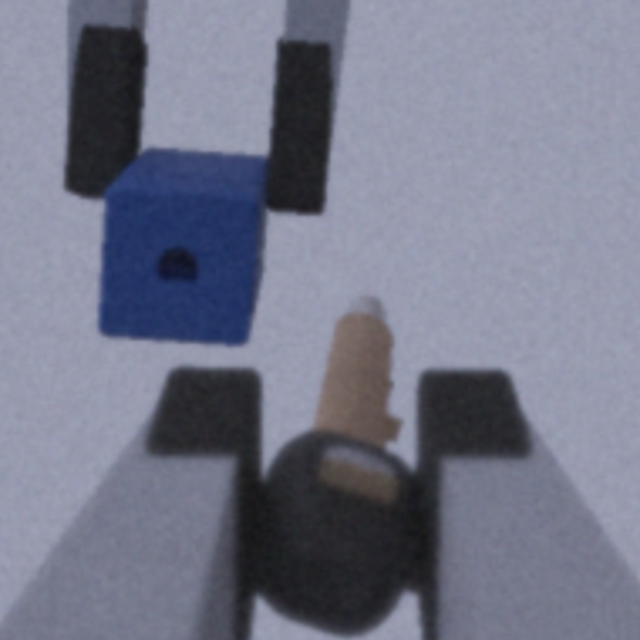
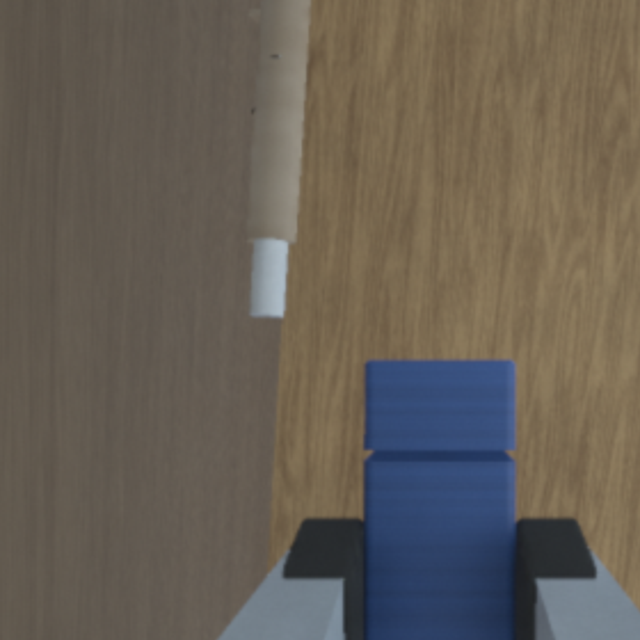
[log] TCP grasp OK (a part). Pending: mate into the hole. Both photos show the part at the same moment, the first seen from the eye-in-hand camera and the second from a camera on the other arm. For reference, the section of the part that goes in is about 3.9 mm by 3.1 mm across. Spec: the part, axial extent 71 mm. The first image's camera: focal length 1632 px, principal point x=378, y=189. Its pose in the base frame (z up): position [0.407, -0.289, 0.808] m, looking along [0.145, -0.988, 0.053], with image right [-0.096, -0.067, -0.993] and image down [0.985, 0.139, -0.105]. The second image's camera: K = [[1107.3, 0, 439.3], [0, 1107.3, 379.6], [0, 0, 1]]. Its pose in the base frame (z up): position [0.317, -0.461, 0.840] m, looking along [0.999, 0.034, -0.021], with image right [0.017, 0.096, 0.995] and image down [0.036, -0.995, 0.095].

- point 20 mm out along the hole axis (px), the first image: x=157, y=311

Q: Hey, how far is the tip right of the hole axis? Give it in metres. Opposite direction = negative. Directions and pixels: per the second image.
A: -0.020
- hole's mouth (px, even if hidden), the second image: x=439, y=363
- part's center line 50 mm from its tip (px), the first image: x=343, y=476
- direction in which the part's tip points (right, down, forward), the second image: [-0.05, 1.00, -0.05]
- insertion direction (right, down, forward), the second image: [0.00, 1.00, -0.04]

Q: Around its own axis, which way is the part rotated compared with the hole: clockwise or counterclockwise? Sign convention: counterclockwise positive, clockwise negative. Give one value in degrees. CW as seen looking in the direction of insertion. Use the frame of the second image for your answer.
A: -14
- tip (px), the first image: x=366, y=313
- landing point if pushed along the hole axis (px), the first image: x=365, y=301
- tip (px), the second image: x=266, y=316
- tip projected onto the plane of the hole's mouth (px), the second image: x=266, y=364
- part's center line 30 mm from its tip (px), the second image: x=282, y=58

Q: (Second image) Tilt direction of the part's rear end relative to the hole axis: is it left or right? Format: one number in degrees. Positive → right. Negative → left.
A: 3

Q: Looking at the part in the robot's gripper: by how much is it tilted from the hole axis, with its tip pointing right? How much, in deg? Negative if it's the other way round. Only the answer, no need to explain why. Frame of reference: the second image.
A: -3
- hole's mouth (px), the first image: x=177, y=268
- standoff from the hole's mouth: 0.006 m

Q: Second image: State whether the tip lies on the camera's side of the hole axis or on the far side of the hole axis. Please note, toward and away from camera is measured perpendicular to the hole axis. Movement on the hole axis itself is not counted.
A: far side

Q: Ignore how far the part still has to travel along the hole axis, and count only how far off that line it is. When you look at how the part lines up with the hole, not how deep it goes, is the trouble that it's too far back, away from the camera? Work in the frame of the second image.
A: Yes
